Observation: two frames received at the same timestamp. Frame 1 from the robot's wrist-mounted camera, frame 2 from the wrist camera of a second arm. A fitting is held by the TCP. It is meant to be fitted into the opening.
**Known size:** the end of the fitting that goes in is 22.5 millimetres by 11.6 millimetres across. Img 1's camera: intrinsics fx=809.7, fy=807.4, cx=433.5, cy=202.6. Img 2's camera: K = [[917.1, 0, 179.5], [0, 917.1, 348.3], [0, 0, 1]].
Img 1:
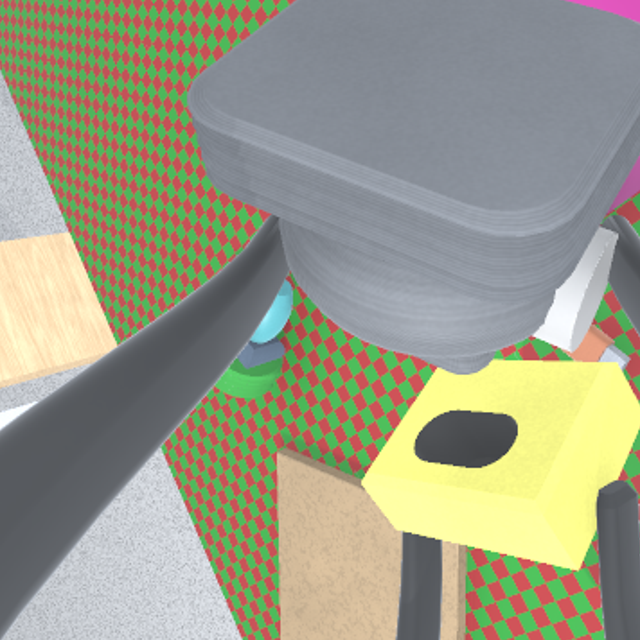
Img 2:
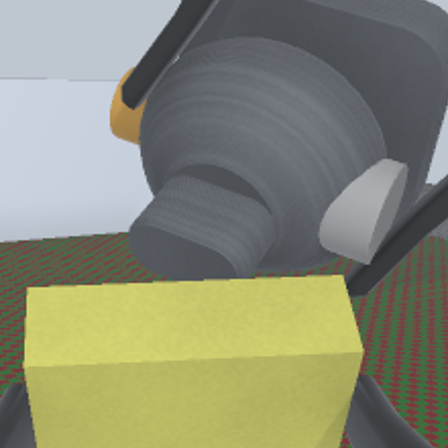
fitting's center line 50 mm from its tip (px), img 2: [299, 109]

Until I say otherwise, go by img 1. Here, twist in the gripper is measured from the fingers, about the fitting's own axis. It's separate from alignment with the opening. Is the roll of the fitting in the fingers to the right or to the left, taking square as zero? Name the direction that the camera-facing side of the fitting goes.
left
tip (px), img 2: [181, 261]
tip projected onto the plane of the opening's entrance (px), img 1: [489, 418]
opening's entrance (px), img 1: [464, 437]

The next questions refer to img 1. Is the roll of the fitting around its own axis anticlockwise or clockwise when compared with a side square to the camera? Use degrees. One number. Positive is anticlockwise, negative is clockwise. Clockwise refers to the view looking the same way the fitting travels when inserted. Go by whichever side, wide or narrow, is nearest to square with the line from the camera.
-29

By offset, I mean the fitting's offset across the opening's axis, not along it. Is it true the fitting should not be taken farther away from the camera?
Yes

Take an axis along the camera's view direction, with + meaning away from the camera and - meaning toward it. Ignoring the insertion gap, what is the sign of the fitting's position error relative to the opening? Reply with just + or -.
+
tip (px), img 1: [437, 338]
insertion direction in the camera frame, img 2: [0.08, 0.75, -0.66]
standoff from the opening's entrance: 21.2 mm
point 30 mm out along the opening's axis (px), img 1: [387, 322]
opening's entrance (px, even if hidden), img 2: [173, 333]

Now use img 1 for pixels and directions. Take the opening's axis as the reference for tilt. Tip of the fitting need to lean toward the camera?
Yes

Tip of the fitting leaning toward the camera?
No
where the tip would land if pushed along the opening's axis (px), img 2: [192, 355]
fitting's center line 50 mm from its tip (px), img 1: [435, 124]

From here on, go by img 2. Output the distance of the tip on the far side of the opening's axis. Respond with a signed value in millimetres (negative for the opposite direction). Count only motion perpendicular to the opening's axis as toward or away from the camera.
5.5

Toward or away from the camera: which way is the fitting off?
Away from the camera

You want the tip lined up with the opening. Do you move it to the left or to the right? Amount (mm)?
left, 2.6 mm
